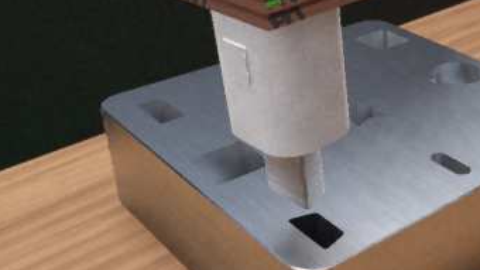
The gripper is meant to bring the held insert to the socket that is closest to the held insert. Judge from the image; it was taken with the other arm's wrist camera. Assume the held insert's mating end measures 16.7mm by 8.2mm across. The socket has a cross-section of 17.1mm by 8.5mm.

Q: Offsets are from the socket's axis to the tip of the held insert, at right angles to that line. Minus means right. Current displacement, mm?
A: 4 mm

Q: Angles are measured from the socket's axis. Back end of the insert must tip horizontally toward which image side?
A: Right
